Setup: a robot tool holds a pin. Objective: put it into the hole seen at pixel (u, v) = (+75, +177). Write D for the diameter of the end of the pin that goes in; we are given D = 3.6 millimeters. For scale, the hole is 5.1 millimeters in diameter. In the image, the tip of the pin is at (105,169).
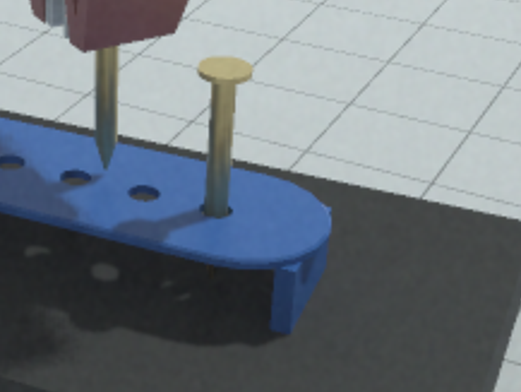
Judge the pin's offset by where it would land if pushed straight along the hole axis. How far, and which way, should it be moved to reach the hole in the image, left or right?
4.8 mm left
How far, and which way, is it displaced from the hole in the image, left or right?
4.8 mm right
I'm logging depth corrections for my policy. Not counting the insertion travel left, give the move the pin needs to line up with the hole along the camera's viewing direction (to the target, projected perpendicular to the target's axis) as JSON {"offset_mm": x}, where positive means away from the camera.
{"offset_mm": -1.3}
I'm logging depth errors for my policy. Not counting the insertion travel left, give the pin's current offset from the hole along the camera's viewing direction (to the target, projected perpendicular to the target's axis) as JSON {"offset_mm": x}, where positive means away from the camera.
{"offset_mm": 1.3}
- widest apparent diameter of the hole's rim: 32 px
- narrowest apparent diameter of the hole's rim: 15 px
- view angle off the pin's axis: 60 deg
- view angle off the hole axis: 61 deg
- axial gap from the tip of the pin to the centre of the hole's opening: 0.9 mm
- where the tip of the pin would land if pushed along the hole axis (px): (105,174)
